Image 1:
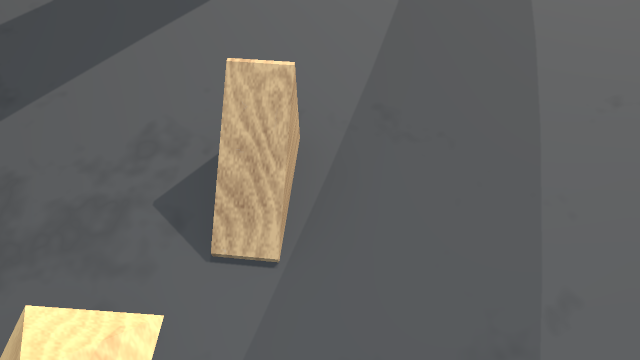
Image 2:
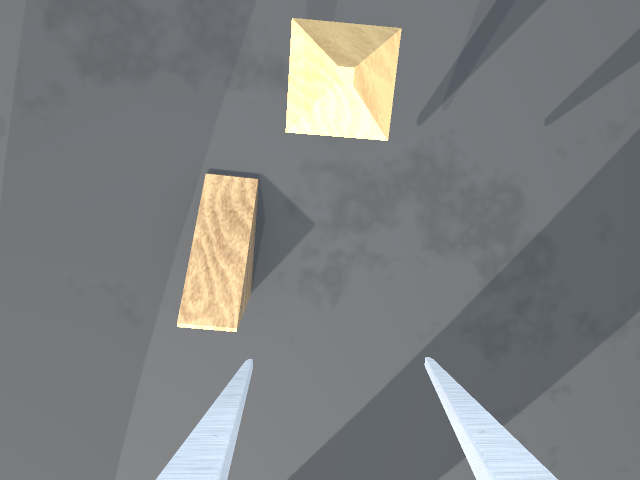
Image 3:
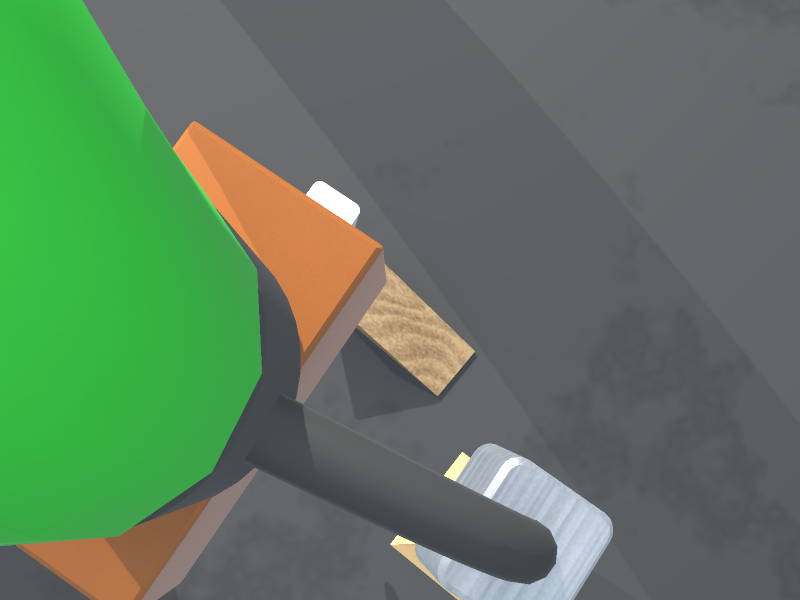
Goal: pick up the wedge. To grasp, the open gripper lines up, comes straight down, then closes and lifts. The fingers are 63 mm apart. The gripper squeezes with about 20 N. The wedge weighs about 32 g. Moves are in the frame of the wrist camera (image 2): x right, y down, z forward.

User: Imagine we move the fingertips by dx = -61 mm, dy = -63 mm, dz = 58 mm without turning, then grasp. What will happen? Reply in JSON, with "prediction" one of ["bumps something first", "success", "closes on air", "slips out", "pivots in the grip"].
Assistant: {"prediction": "closes on air"}

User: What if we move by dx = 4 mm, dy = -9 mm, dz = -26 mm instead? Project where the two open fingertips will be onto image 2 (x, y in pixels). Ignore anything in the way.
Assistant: (253, 359) and (461, 357)

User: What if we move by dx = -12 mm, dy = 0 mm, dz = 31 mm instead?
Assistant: (238, 341) and (380, 340)

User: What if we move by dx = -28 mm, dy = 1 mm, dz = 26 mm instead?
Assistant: (197, 347) and (344, 346)

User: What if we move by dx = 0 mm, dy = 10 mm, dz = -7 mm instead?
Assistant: (249, 397) and (429, 395)

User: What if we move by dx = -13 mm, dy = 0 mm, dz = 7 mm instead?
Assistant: (222, 357) and (387, 355)

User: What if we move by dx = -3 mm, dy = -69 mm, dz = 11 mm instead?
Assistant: (249, 178) and (409, 178)
